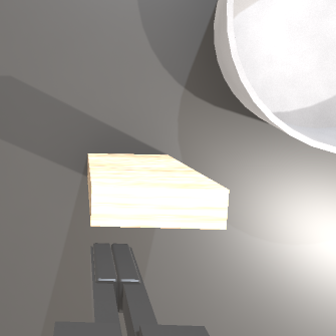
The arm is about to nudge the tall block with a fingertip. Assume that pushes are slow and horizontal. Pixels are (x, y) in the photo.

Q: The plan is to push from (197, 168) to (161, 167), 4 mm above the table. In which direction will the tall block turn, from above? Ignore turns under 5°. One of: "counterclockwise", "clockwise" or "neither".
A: neither

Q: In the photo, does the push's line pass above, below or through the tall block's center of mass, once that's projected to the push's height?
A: Through it

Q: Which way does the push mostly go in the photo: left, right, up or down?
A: left
